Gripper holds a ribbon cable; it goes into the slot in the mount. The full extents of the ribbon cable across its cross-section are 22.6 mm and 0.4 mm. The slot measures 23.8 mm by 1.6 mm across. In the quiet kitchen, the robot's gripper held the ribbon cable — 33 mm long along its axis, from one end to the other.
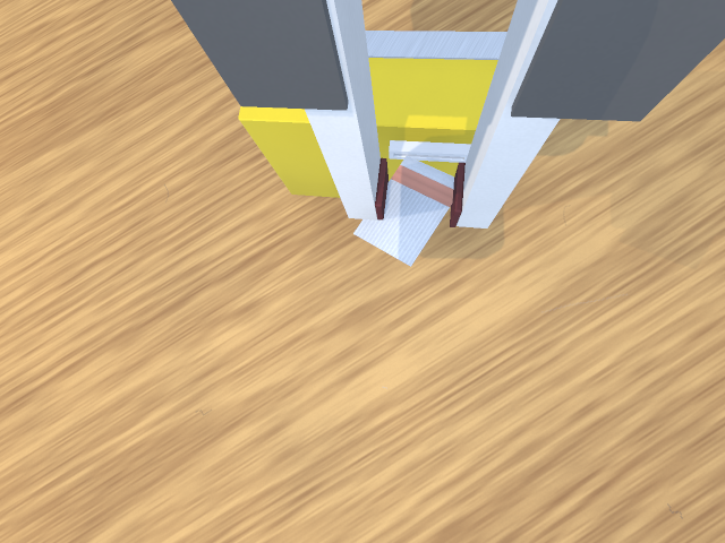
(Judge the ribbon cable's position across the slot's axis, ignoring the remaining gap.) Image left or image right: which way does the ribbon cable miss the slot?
Image right

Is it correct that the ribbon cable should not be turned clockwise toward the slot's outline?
No

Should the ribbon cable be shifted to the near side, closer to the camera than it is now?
No

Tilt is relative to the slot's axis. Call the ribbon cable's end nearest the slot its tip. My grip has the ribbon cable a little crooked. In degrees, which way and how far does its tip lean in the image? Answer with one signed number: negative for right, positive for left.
-27°

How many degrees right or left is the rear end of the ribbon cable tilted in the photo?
27° left.

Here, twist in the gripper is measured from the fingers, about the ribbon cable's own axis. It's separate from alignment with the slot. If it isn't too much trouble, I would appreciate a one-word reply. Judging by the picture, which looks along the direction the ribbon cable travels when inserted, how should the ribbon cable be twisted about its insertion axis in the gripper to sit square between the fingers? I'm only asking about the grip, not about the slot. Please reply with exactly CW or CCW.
CW

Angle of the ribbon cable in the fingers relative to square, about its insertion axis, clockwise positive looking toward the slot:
-9°
